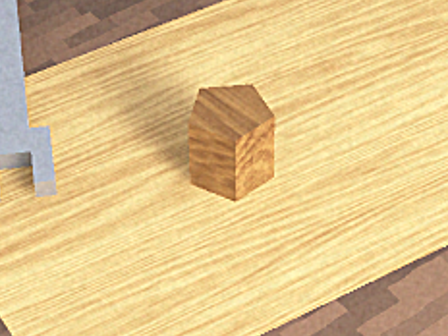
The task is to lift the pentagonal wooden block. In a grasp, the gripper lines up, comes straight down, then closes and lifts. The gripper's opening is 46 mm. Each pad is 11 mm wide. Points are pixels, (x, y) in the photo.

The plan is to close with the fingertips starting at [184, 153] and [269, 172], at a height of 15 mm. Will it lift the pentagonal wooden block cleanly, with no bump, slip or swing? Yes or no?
Yes
